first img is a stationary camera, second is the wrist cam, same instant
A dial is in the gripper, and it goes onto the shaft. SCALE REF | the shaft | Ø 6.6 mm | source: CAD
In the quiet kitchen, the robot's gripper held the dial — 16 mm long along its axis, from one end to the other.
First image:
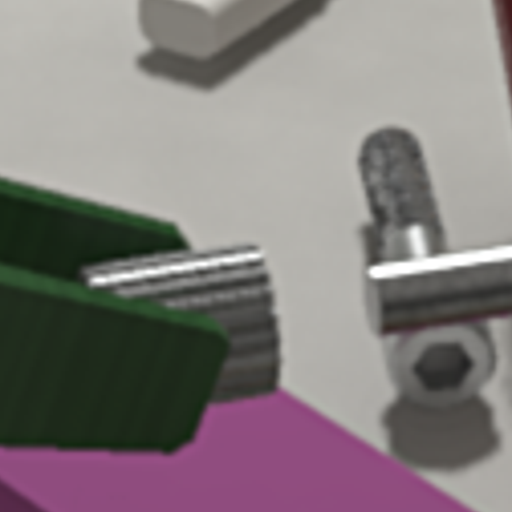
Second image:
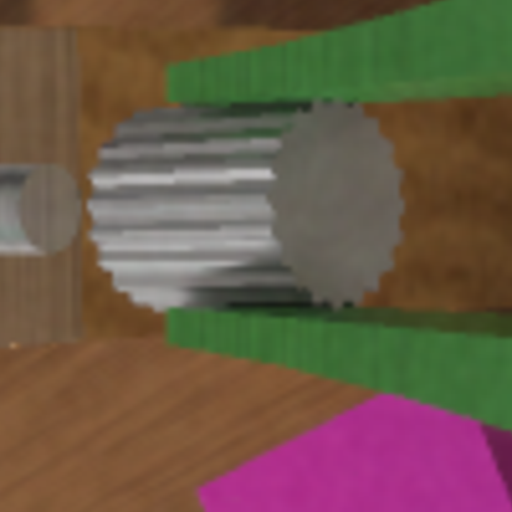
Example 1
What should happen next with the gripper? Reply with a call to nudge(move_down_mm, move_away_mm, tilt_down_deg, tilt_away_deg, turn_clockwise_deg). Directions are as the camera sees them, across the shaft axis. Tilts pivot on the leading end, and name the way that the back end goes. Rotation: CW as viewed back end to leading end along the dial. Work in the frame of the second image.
nudge(0.0, 0.0, 2, 0, 0)
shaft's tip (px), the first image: (371, 301)
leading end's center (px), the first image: (262, 318)
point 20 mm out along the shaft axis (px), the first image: (156, 334)
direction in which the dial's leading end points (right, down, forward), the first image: [0.92, -0.11, 0.37]
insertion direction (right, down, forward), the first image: [0.93, -0.09, 0.35]
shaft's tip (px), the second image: (50, 208)
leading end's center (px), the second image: (156, 208)
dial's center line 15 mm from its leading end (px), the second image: (329, 202)
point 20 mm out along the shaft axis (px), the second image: (266, 208)
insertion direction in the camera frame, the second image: [-0.60, 0.00, 0.80]
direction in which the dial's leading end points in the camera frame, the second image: [-0.60, 0.03, 0.80]
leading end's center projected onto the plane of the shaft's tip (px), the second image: (50, 208)
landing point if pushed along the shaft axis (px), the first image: (371, 302)
